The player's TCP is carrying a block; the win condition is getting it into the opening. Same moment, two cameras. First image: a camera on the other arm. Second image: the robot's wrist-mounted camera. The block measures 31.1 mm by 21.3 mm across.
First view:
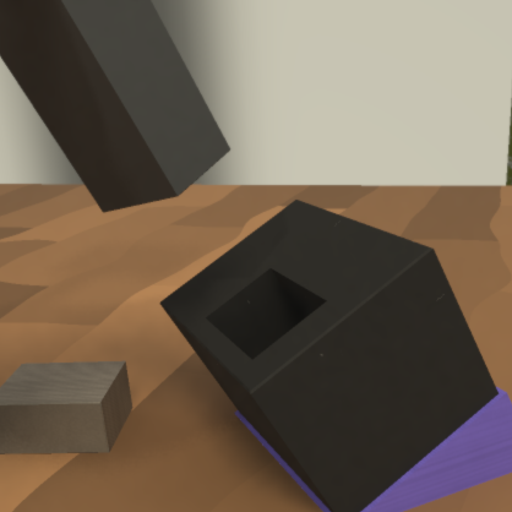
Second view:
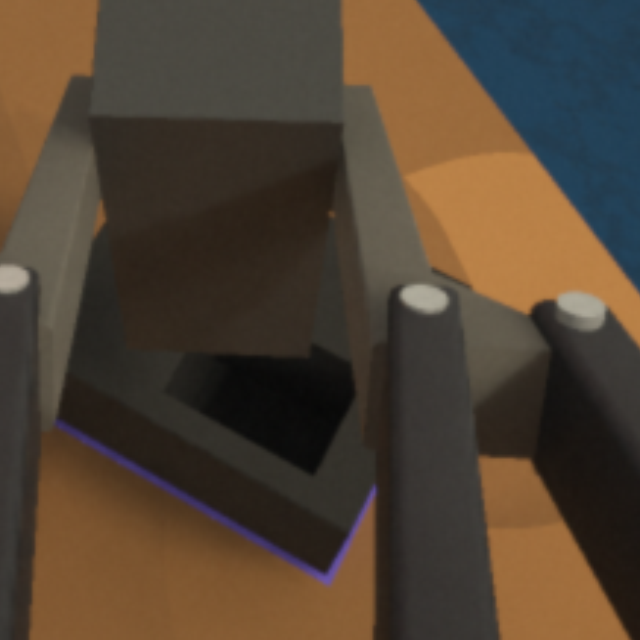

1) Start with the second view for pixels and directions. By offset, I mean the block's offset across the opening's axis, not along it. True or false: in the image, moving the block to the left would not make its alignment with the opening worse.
False

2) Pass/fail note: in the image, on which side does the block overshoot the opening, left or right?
Left

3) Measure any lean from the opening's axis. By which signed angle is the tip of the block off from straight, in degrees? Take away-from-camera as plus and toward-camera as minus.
-3.6°

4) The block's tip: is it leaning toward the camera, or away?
toward

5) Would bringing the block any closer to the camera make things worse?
No

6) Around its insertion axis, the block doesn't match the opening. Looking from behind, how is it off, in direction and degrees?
Counter-clockwise by 26.6°
